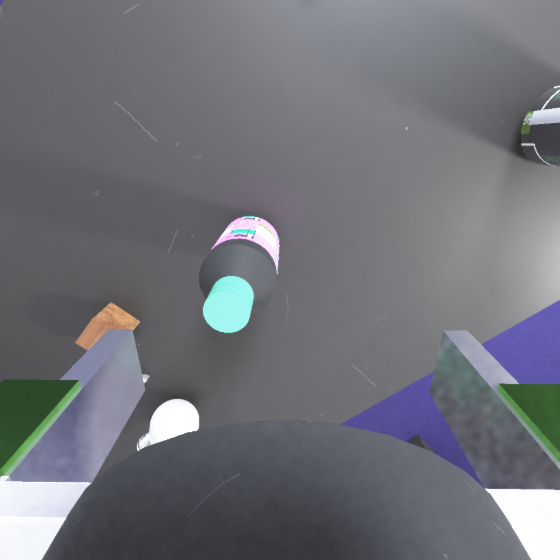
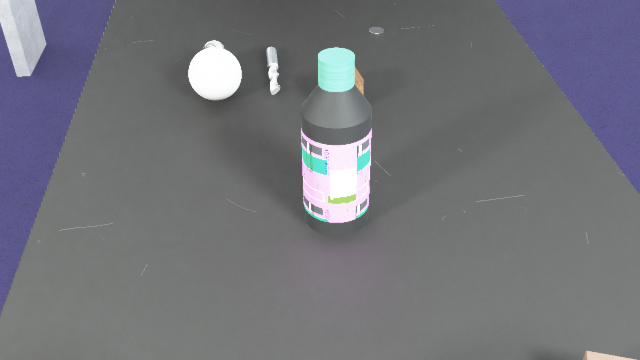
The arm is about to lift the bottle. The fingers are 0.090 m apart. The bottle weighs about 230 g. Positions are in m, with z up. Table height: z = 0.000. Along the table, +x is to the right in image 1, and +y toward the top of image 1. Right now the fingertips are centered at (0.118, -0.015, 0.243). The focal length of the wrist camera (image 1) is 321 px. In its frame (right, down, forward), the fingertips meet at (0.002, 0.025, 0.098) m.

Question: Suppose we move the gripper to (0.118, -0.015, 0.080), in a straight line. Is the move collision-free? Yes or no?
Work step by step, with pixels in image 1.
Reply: Path of the gripper's tip: (286, 360) to (286, 229)
Height above the table: 0.243 m to 0.080 m
After 0.127 m, a finger hits the bottle at (220, 258).
Answer: No
